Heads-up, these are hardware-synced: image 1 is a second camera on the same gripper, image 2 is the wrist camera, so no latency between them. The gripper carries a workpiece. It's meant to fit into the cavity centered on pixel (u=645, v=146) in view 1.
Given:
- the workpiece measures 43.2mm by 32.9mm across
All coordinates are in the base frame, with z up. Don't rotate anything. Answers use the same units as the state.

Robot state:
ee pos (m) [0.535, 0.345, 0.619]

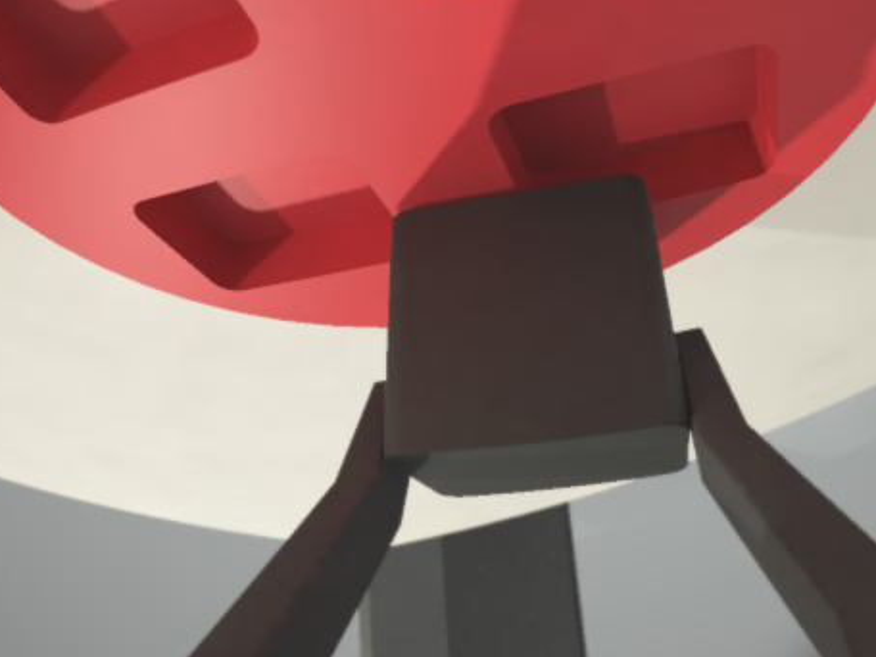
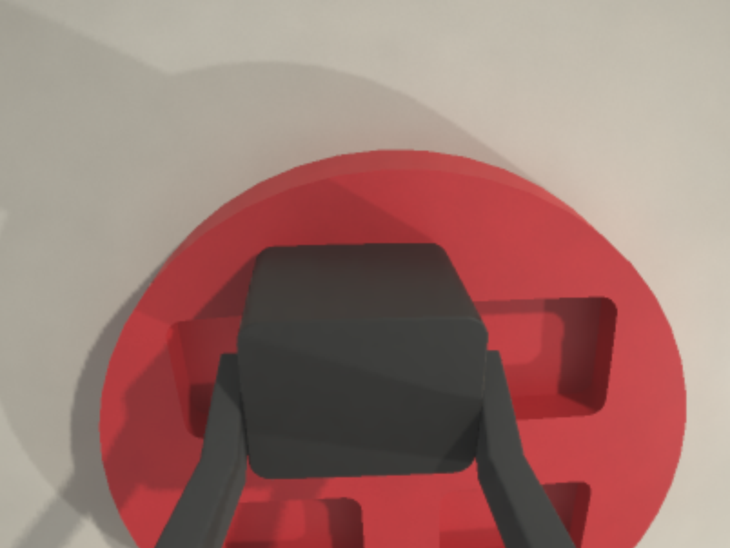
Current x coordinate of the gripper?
0.535 m

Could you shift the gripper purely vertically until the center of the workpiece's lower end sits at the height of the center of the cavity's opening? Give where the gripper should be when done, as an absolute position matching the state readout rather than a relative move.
[0.535, 0.345, 0.617]
